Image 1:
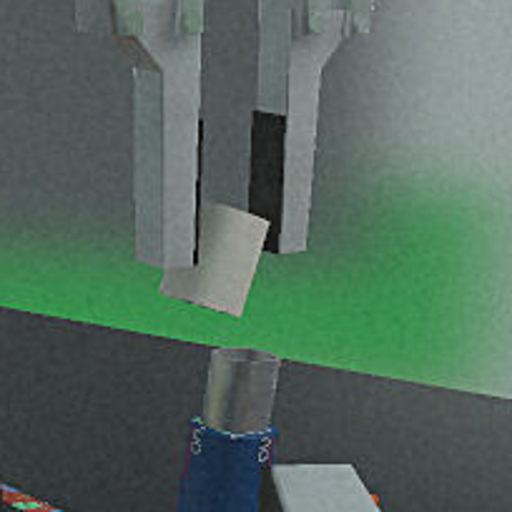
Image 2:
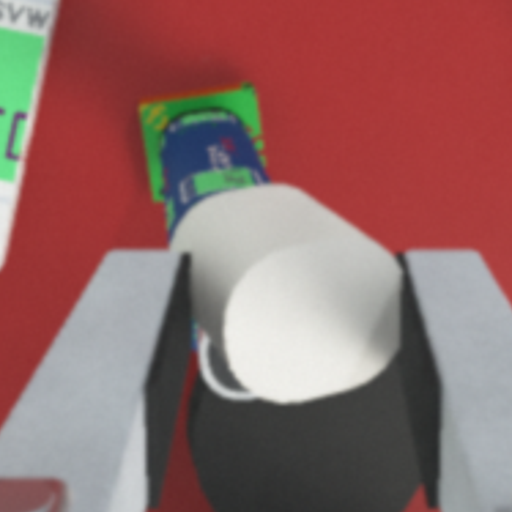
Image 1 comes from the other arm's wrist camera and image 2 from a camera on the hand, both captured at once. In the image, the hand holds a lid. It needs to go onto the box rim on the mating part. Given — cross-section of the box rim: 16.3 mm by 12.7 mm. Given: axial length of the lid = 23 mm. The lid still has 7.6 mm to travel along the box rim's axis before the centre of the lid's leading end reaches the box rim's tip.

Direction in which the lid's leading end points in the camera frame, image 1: [-0.30, 0.96, 0.01]
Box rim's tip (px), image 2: (260, 351)
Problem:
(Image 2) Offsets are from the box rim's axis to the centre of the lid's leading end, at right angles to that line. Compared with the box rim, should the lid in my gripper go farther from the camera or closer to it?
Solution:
It should go farther from the camera.
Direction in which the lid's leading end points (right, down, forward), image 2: [-0.35, -0.15, 0.93]
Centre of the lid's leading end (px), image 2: (249, 253)
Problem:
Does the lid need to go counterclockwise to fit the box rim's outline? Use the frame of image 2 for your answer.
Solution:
Yes
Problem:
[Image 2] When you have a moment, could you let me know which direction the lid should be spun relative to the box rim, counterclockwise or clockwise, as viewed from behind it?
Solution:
Counterclockwise
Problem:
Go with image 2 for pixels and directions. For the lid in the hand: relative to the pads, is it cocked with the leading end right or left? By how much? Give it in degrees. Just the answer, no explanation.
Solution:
20° left
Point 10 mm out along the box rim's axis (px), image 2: (270, 385)
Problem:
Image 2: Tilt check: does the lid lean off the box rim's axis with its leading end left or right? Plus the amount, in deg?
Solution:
12° left
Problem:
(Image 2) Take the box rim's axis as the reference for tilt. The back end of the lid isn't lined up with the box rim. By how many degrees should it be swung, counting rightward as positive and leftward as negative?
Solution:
-12°
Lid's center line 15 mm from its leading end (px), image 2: (291, 293)
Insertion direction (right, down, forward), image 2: [-0.14, -0.17, 0.97]
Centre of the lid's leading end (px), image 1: (199, 305)
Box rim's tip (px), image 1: (246, 354)
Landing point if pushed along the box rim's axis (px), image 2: (243, 233)
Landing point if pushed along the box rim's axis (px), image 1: (194, 337)
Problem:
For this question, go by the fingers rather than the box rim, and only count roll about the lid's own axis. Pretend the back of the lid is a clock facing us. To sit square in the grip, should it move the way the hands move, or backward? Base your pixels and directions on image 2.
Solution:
It should move the way the hands move, 4°.
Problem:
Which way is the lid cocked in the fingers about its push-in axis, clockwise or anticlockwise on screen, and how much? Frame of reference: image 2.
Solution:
anticlockwise, 4°
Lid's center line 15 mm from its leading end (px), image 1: (218, 243)
